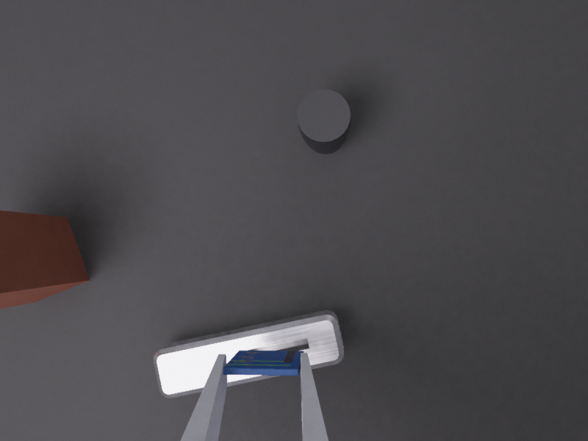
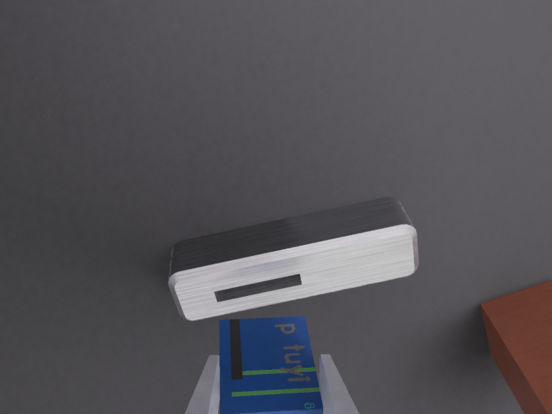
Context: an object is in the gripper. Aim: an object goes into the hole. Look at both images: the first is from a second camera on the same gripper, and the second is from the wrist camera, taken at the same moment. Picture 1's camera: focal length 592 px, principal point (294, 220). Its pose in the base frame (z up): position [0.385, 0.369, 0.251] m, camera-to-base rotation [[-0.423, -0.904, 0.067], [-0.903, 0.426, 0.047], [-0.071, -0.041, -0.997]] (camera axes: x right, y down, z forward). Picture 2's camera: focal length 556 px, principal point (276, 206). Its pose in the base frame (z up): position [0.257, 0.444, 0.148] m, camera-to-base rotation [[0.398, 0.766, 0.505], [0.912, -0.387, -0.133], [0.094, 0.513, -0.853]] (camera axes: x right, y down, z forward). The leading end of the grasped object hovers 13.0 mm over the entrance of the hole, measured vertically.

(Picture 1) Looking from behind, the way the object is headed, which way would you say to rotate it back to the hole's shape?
Counterclockwise.
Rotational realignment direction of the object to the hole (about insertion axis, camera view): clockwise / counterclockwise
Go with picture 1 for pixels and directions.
counterclockwise
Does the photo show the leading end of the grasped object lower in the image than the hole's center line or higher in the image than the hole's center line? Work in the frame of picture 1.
higher
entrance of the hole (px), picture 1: (275, 349)
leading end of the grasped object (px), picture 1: (271, 353)
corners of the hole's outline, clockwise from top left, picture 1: (242, 351), (307, 337), (309, 348), (244, 362)
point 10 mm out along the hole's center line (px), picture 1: (272, 354)
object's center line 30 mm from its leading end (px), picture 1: (261, 370)
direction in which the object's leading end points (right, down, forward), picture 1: [0.07, 0.04, 1.00]
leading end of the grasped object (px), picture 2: (262, 320)
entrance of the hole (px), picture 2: (258, 288)
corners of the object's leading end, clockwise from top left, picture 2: (219, 319), (304, 315), (304, 321), (219, 325)
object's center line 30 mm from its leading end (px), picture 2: (271, 408)
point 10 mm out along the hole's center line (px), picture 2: (260, 310)
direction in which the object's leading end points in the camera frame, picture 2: [-0.09, -0.51, 0.85]
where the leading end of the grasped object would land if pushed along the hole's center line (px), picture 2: (259, 290)
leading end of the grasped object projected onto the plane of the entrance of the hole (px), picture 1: (275, 347)
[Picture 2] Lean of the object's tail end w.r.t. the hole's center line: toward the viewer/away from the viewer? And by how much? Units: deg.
0°
